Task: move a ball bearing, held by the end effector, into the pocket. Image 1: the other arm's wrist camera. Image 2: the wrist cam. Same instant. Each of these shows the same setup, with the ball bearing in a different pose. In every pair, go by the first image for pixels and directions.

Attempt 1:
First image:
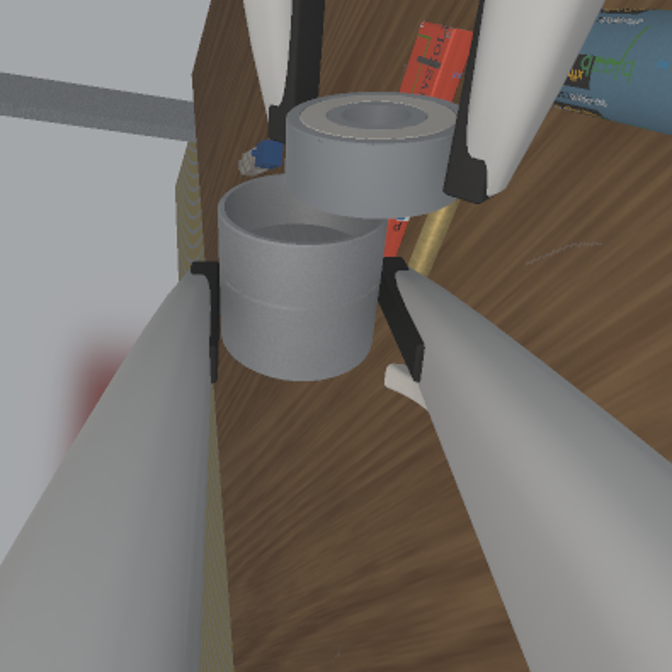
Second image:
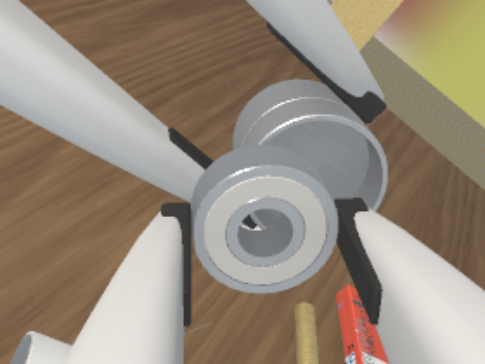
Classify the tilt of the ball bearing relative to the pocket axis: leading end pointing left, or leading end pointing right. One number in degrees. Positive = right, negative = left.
1
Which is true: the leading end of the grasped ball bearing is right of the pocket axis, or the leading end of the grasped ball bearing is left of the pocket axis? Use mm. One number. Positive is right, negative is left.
12
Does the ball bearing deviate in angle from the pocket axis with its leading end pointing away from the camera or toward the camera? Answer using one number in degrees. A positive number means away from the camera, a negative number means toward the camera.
-1
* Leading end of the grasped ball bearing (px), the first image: [370, 182]
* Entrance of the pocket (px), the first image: [301, 204]
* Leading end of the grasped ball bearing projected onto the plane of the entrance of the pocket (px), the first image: [365, 224]

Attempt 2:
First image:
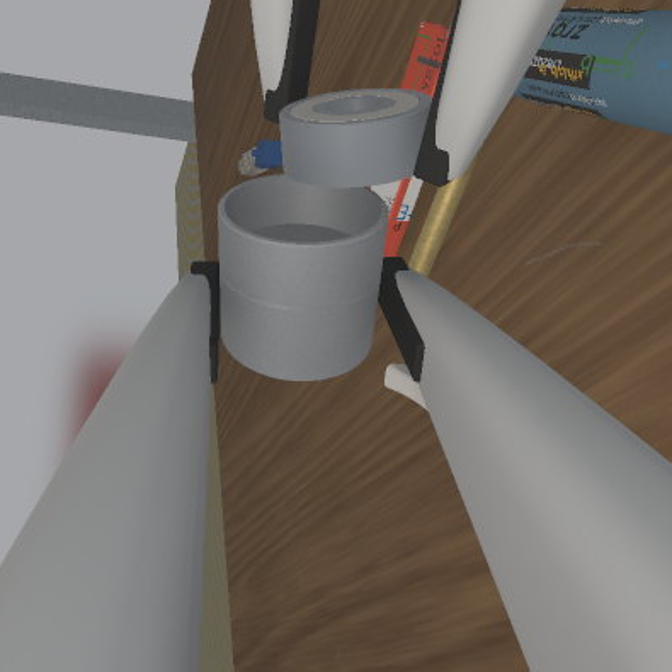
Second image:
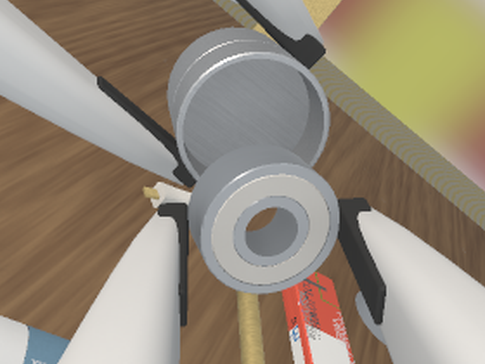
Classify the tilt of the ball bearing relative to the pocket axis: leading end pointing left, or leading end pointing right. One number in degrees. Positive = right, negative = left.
6
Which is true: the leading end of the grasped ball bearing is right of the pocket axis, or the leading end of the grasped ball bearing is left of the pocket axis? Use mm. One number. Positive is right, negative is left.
10
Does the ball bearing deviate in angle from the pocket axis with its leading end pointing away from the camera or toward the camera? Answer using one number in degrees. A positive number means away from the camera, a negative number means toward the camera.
-4
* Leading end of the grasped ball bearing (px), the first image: [354, 162]
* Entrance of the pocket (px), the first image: [301, 204]
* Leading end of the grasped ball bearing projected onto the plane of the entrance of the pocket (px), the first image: [353, 180]

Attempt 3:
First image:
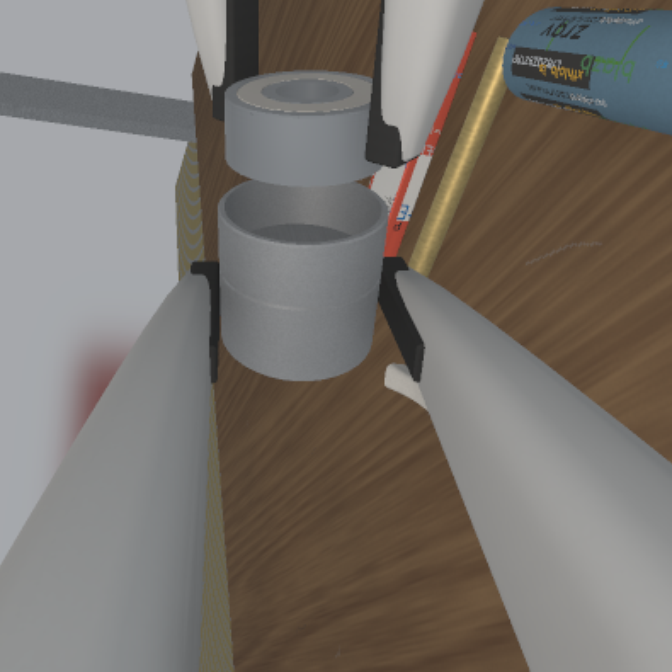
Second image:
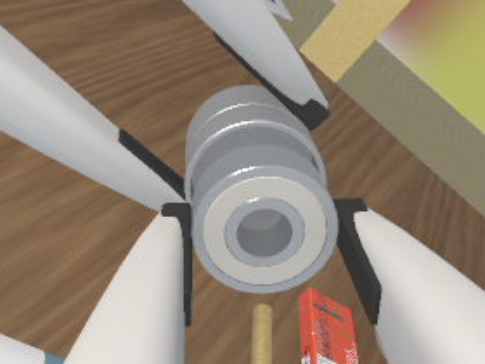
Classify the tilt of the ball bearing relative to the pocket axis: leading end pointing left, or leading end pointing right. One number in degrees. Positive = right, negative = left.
0
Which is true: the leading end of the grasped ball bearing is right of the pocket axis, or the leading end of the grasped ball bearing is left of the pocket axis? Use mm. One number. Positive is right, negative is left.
0
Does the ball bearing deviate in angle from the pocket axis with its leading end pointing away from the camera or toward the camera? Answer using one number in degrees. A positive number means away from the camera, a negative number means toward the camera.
0
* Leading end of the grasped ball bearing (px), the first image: [303, 154]
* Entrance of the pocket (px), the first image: [301, 204]
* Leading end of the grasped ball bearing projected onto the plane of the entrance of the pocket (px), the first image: [301, 204]
